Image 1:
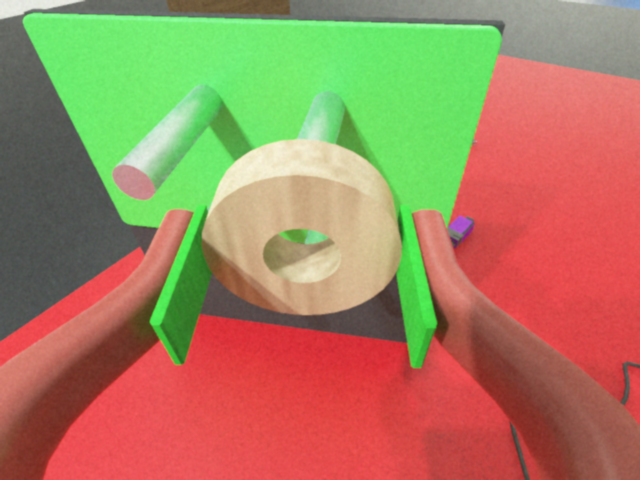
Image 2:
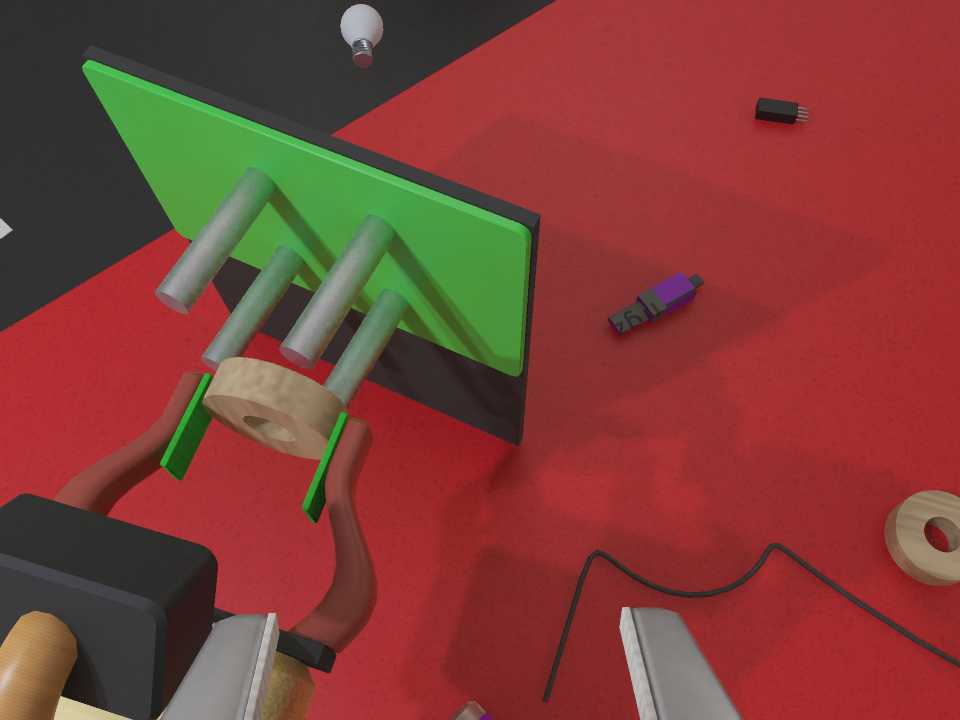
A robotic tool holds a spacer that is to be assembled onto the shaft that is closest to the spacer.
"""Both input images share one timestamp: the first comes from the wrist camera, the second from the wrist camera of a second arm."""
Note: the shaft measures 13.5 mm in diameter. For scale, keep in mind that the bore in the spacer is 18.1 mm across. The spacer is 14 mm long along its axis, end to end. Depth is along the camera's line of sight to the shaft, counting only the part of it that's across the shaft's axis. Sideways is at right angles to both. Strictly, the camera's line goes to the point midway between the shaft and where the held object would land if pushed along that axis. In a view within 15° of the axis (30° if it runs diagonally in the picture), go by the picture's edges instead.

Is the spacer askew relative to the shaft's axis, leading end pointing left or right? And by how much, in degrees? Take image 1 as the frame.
left, 8°

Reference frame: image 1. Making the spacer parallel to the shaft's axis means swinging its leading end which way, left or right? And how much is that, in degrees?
right, 8°
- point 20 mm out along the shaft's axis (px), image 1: [280, 245]
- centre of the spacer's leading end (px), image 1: [304, 218]
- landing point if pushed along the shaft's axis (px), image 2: [307, 358]
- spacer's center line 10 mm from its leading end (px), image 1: [302, 246]

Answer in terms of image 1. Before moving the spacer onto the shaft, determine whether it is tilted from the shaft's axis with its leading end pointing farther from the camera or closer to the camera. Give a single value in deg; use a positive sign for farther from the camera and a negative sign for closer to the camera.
3
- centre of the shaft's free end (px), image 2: [296, 358]
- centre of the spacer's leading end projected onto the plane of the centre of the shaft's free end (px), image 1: [314, 186]
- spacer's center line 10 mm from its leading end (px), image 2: [273, 418]
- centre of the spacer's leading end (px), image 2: [285, 392]

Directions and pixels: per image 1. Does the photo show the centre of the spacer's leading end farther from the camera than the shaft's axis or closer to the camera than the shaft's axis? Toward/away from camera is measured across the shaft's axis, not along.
closer

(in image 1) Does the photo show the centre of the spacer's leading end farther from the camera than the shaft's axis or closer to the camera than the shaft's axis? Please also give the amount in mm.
closer, 6 mm
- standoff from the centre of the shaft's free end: 14 mm
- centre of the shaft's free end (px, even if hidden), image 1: [297, 198]

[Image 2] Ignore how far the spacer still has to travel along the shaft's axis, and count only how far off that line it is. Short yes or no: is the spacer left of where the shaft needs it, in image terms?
No

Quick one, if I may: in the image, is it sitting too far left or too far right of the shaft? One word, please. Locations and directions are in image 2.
right
